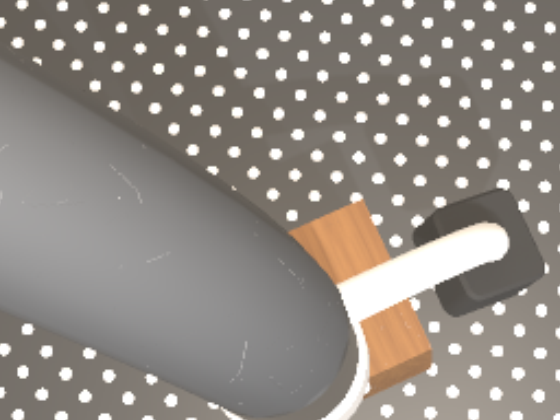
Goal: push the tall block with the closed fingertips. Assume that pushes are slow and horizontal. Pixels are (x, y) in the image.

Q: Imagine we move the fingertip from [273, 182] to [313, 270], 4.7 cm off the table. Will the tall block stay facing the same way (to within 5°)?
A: No.
